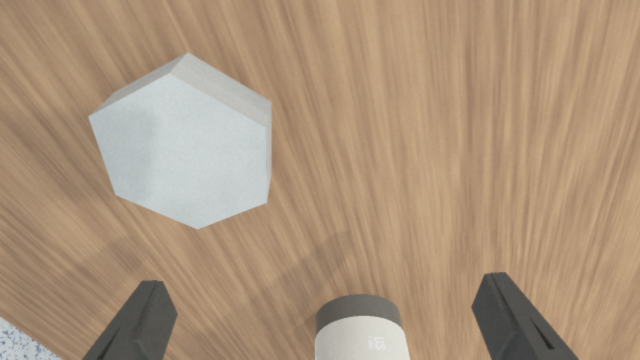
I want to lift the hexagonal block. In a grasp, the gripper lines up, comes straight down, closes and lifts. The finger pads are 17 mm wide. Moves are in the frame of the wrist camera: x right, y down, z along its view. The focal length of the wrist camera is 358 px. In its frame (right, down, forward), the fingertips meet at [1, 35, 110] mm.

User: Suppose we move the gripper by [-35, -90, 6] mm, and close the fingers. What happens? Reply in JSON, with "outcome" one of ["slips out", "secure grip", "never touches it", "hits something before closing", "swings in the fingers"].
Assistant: {"outcome": "never touches it"}

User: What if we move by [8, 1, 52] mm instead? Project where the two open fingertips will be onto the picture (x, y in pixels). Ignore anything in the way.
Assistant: [235, 261] and [443, 256]

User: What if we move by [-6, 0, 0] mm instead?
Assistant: [151, 297] and [456, 290]

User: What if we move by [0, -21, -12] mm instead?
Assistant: [153, 236] and [496, 228]
